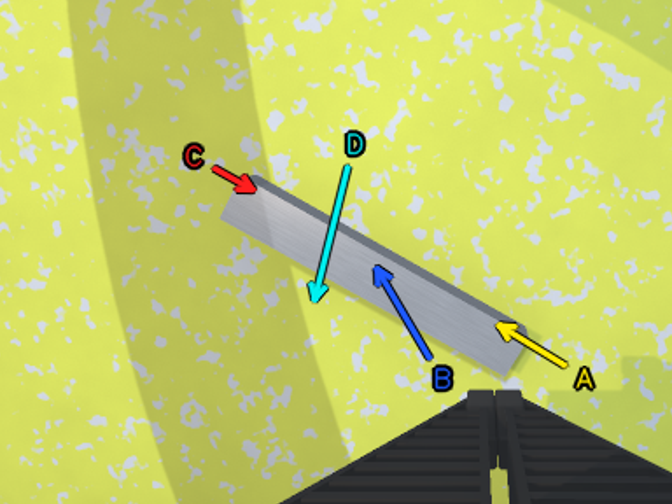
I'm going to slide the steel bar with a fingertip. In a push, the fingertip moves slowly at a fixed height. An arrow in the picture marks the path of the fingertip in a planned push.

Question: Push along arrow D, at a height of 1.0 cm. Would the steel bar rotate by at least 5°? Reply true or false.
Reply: true
